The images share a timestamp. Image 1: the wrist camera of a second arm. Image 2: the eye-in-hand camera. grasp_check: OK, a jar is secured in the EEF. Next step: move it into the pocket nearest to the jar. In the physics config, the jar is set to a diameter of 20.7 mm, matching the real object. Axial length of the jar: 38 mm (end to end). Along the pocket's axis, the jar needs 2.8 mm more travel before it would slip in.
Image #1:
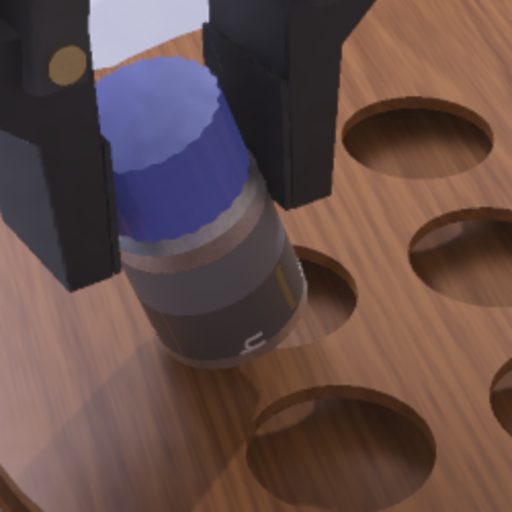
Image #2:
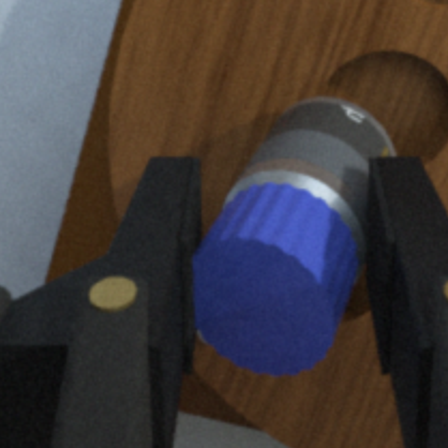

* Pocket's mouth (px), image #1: (271, 293)
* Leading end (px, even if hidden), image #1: (235, 316)
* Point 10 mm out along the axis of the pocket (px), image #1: (271, 234)
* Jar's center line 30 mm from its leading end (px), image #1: (162, 158)
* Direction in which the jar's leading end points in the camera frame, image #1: [0.31, 0.70, 0.64]
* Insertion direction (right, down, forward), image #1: [0.03, 0.84, 0.54]
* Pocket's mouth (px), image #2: (385, 115)
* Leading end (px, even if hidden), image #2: (334, 149)
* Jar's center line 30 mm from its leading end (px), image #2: (276, 267)
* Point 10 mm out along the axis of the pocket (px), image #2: (394, 148)
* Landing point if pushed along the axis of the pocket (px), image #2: (333, 140)
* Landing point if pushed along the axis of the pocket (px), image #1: (236, 333)
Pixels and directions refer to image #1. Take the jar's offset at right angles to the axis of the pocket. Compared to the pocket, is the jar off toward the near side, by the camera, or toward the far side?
Toward the near side, 8.3 mm.
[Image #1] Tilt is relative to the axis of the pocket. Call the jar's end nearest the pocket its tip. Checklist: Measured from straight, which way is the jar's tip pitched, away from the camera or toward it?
The tip is pitched 10° away from the camera.
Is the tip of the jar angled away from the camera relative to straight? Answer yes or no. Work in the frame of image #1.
yes
